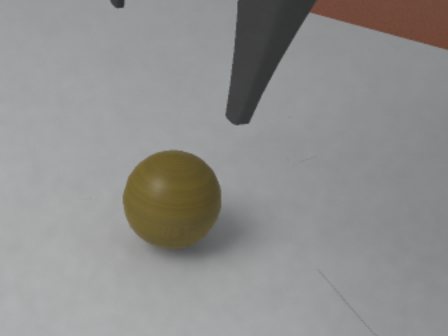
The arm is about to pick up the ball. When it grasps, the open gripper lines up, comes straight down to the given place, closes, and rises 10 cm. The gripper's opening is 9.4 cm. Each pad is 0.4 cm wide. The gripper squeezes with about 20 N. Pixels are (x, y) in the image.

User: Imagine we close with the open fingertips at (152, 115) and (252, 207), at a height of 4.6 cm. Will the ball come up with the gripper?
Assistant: No.
